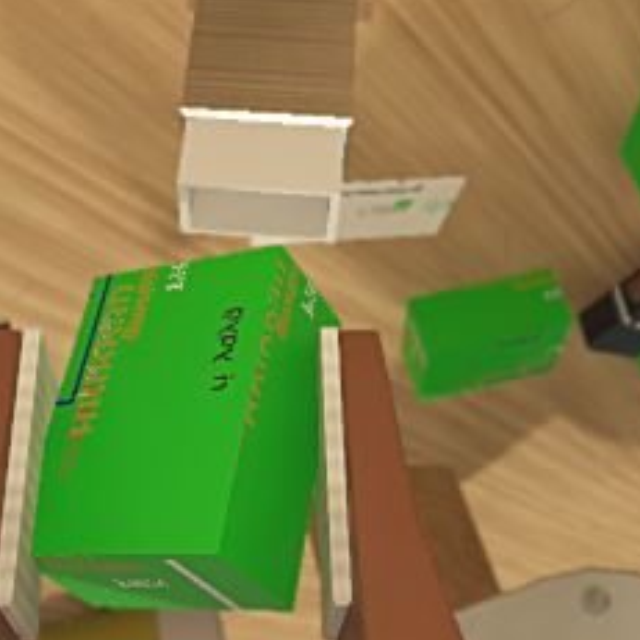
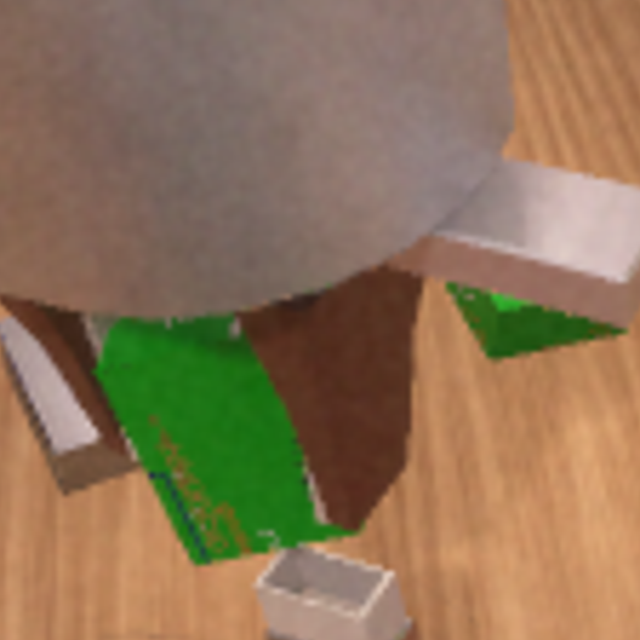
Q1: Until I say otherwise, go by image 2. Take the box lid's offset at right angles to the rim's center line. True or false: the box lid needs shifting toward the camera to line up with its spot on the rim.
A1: True
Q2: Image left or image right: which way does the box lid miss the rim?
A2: Image left
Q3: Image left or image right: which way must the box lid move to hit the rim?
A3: Image right
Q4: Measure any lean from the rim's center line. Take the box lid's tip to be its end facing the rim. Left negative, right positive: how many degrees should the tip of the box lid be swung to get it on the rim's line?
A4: -4°
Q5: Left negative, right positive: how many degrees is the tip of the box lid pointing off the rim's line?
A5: 4°
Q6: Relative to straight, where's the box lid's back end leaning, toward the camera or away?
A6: It's leaning away from the camera.
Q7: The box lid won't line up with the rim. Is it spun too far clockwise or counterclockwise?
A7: It's spun 29° too far counterclockwise.
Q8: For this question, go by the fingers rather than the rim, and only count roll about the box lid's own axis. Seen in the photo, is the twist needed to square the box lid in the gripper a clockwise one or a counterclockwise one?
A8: It's a clockwise twist.
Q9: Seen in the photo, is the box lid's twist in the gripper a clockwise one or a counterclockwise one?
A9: It's a counterclockwise twist.
